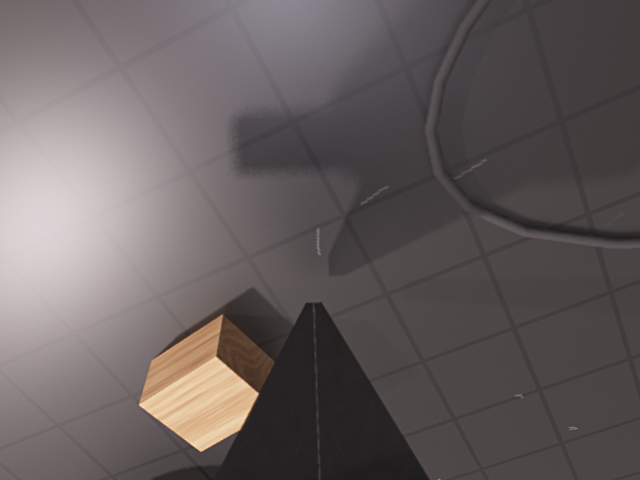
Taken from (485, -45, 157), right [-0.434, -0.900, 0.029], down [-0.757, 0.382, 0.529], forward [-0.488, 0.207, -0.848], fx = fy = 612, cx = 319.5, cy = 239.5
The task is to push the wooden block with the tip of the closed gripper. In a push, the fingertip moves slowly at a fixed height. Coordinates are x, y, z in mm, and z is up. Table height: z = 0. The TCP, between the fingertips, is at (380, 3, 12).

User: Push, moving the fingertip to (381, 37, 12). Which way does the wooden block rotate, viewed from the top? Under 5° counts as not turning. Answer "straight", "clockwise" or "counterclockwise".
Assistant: counterclockwise
